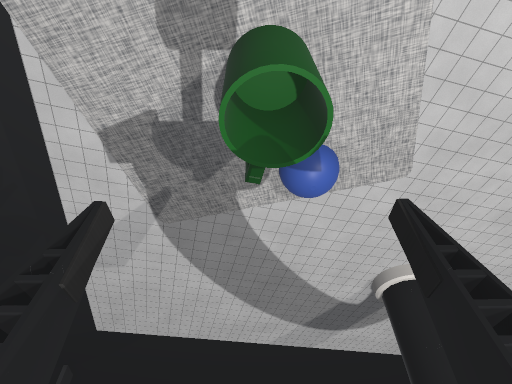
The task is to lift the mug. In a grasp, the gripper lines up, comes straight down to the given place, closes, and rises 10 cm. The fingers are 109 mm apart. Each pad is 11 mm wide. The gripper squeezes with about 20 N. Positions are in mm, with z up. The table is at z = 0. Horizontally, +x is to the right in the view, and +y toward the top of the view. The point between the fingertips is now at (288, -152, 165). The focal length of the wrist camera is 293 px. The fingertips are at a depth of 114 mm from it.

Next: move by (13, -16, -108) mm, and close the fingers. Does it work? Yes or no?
Yes
